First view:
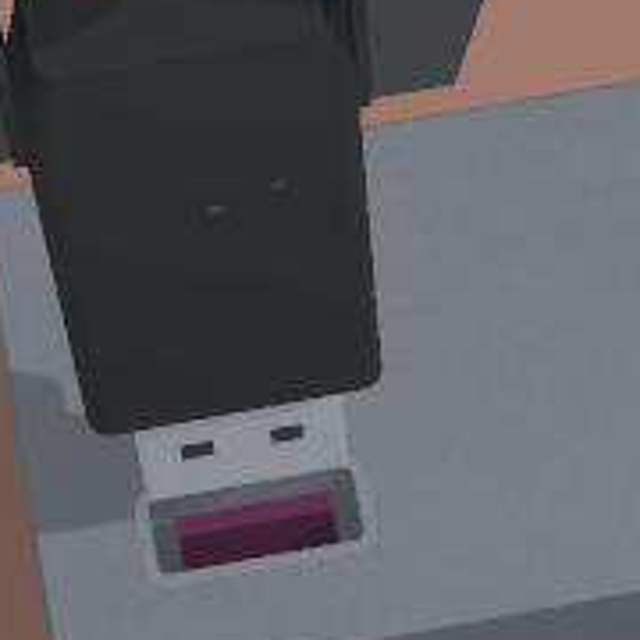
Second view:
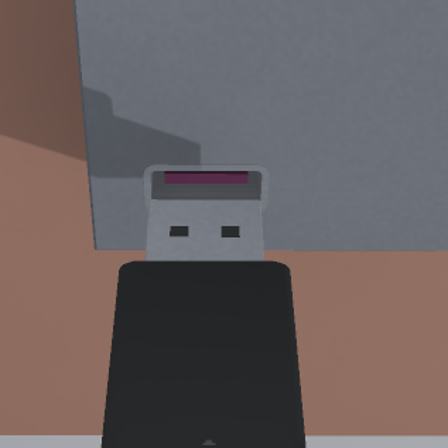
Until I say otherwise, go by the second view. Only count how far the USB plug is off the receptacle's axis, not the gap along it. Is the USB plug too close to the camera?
Yes.
